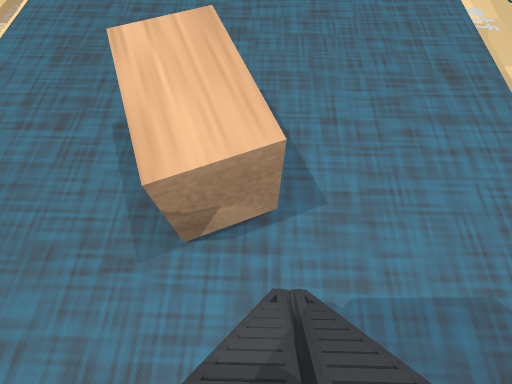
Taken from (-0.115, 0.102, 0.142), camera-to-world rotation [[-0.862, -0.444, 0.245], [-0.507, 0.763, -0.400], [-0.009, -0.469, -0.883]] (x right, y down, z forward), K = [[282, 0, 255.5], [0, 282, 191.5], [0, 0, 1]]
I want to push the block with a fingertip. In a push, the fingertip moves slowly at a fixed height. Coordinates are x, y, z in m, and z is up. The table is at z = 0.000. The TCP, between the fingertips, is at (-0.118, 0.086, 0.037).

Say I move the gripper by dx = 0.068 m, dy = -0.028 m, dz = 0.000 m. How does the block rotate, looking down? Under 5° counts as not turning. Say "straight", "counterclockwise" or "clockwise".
clockwise

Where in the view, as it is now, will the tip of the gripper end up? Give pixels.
(180, 162)
